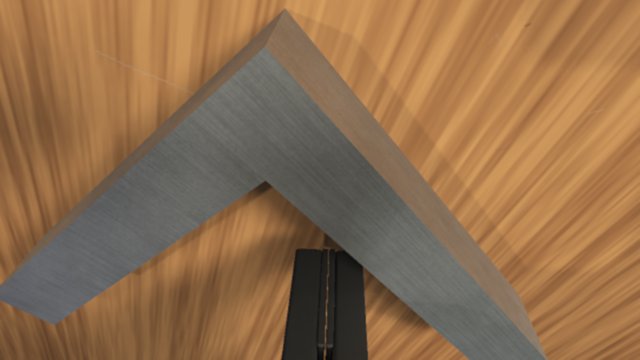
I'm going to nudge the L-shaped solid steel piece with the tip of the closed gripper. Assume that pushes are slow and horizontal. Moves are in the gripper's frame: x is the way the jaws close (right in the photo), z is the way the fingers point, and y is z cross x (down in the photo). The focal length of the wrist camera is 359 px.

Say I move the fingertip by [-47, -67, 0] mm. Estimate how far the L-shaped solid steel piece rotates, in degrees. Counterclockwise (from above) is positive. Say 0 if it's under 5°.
0
